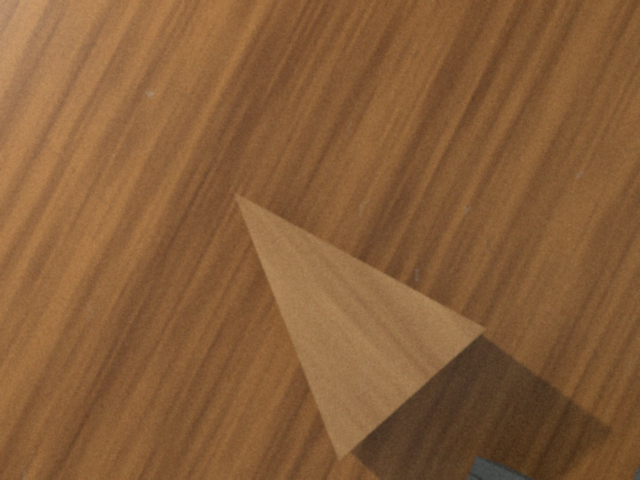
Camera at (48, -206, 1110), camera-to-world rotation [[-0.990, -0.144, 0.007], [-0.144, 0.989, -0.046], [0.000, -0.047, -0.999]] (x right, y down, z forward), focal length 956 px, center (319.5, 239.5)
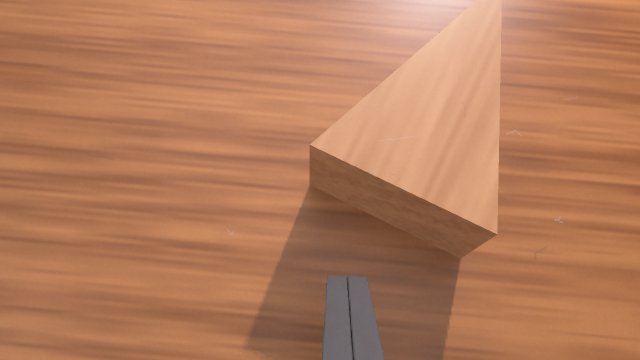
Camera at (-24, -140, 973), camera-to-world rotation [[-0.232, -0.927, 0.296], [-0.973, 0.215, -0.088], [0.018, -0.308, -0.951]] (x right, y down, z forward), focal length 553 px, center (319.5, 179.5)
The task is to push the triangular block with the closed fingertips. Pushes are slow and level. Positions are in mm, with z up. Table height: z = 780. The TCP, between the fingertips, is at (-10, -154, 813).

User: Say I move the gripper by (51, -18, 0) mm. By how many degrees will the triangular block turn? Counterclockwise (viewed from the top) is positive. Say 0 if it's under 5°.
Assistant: -26

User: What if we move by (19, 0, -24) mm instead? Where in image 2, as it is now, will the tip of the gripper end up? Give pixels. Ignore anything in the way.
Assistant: (328, 248)

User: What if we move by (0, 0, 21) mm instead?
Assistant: (351, 285)
